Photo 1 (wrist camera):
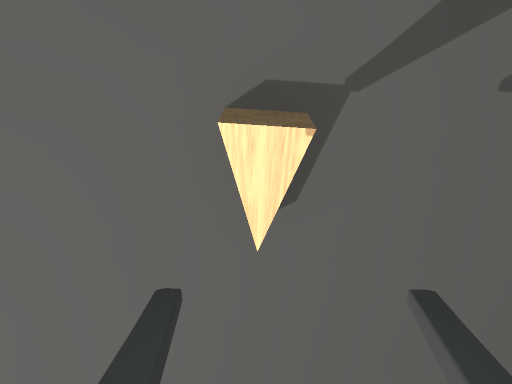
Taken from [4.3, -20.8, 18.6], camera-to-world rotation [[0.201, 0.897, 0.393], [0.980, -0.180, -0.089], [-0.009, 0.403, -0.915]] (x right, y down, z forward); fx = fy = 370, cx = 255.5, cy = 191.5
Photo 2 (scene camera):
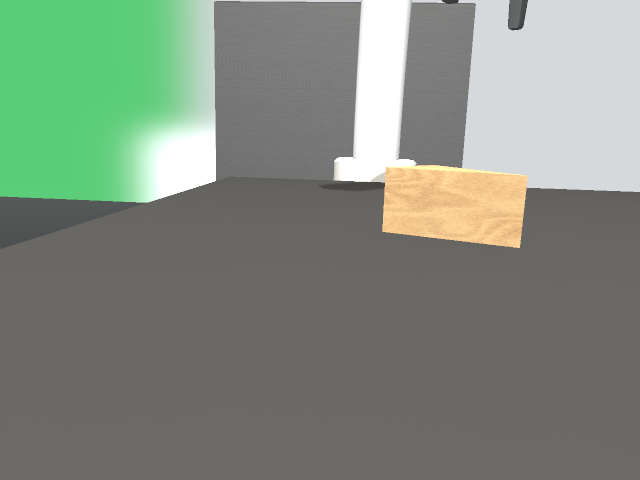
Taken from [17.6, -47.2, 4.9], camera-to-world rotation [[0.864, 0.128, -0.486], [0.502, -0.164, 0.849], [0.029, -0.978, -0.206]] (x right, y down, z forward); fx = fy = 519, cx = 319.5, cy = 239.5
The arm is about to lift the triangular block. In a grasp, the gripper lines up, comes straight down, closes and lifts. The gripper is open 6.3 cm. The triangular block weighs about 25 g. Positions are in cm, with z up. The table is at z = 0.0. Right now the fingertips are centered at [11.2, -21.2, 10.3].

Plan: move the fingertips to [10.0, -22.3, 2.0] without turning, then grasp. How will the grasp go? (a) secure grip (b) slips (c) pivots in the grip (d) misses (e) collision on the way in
a

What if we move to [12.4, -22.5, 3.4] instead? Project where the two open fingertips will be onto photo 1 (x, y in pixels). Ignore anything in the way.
[189, 222] and [325, 222]

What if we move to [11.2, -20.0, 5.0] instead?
[235, 205] and [389, 205]
